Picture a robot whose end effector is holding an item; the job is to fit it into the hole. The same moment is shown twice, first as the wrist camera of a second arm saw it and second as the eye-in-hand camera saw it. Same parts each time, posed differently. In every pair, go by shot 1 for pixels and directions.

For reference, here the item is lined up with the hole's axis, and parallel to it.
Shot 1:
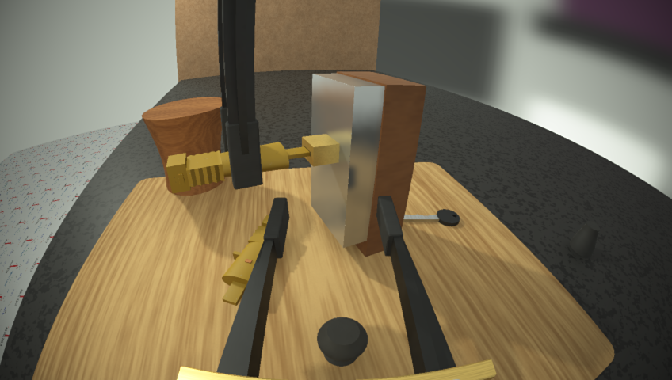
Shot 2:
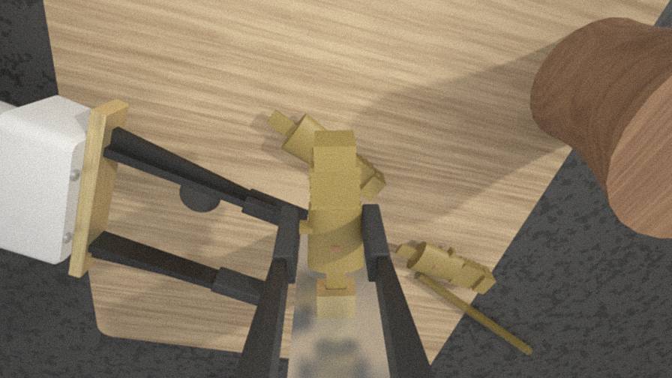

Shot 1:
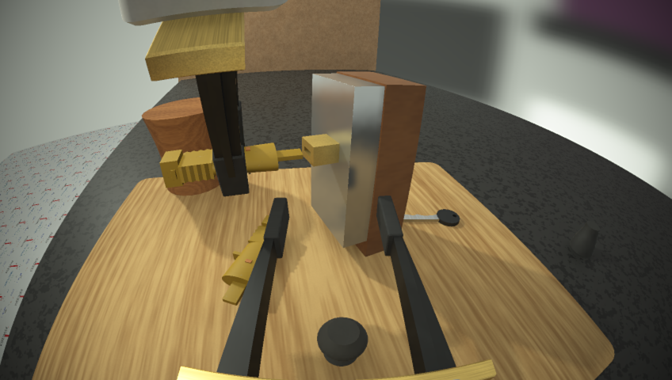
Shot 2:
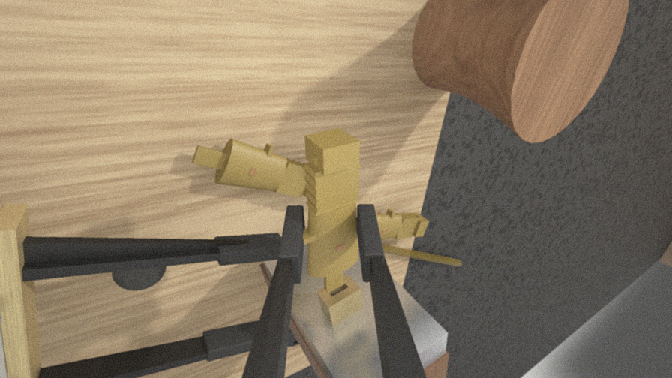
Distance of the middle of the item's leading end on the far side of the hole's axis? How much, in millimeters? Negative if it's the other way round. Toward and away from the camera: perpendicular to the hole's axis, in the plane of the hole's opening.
-2.0
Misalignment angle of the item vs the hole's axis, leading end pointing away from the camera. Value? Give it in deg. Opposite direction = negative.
-7.5
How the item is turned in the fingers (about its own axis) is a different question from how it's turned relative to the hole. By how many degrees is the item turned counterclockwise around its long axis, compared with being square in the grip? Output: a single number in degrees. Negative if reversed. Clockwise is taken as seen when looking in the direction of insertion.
28.3
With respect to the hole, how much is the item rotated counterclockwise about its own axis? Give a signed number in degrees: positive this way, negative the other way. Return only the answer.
-1.3
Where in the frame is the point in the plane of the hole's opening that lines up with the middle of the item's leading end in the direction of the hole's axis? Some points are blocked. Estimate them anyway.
(308, 152)

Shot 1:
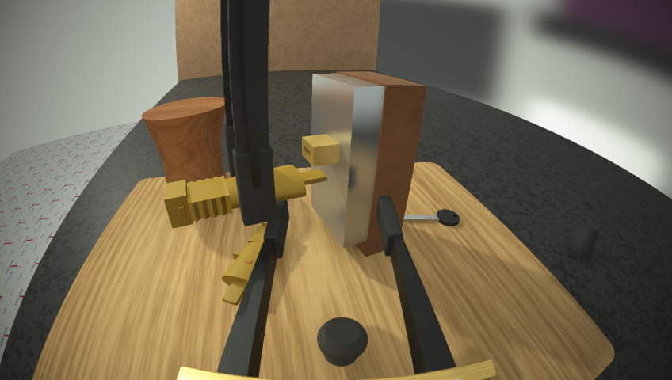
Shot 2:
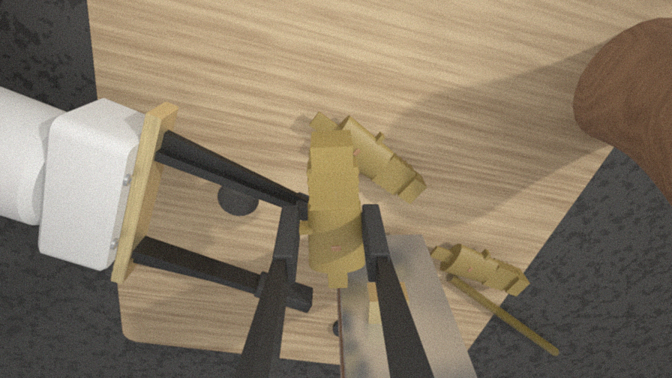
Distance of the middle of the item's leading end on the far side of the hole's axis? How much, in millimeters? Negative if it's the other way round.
-18.2
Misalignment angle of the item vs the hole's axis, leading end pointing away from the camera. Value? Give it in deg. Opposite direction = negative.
1.6
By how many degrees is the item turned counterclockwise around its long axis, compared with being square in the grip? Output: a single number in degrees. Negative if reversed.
0.0
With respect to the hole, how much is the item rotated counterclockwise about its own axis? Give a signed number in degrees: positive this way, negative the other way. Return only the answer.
-0.6
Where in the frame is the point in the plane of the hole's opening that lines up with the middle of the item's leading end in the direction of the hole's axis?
(323, 174)
